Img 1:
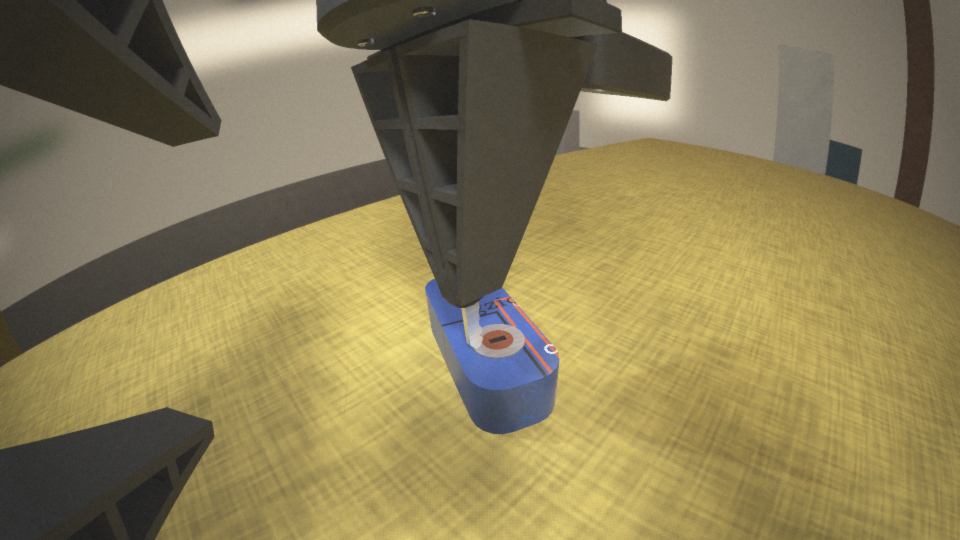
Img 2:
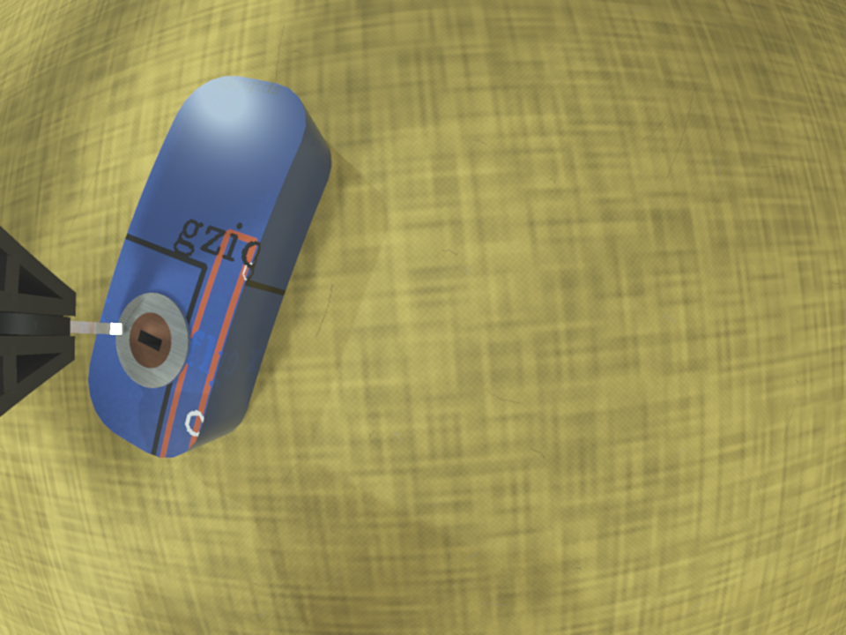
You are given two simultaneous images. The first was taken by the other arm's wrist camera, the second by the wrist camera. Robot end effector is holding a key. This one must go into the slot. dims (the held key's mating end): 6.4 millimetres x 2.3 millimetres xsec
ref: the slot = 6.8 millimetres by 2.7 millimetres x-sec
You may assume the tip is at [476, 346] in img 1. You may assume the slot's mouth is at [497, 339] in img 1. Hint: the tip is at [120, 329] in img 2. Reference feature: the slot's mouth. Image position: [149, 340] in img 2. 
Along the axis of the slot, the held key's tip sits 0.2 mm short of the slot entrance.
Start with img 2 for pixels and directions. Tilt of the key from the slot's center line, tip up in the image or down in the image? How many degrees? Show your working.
Tip at [120, 329]
30 mm back along its center line: [19, 324]
If it were straight, that would be at [23, 325]
The difference has a component of 1.3 px up in the image
At about 5.66 px/mm, that's 1.3 / 5.66 = 0.2 mm
Its tail end leans asin(0.2 / 30) = 0° that way
=> 0°
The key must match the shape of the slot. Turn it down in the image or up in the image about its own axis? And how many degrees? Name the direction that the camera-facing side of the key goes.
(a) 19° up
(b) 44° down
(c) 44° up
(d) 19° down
d
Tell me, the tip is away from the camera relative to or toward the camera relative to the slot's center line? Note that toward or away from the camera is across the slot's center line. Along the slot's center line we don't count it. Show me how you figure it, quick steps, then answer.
Img 2: tip at [120, 329], slot at [149, 340]
Img 1: tip at [476, 346], slot at [497, 339]
Let g be the gap along the axis, d the offset away from img 2's camera, and s the offset downward in img 2
s ≈ -2.4 mm
In img 2 it looks 7.1 mm out along the axis: 0.6 g + 0.8 d + 0.01 s = 7.1
In img 1 it looks -2.2 mm out along the axis: 0.79 g - 0.4 d - 0.47 s = -2.2
Solving: g = 0.2 mm, d = 8.7 mm
=> away
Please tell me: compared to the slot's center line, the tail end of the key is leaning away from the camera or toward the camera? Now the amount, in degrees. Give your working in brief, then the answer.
If it were straight, the key would be seen about 40° from end-on
It's seen about 43° from end-on
Its tail end leans 43 - 40 = 3° away from the camera, so its tip points toward the camera
=> away, 3°
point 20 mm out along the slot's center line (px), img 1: [495, 295]
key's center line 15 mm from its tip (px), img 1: [471, 314]
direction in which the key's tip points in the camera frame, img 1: [0.10, 0.88, 0.47]
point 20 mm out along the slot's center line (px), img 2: [90, 340]
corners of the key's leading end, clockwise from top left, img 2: [118, 324], [123, 324], [123, 334], [117, 334]
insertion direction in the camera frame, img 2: [0.04, 0.04, 1.00]
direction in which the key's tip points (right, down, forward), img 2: [0.08, 0.05, 1.00]
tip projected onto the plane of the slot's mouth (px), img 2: [121, 329]
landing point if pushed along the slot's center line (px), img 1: [476, 346]
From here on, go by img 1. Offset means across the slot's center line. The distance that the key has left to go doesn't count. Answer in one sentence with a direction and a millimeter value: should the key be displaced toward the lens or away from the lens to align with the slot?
It should be displaced 3.6 mm away from the lens.
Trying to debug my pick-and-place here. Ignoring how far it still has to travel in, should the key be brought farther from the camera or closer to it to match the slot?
Farther
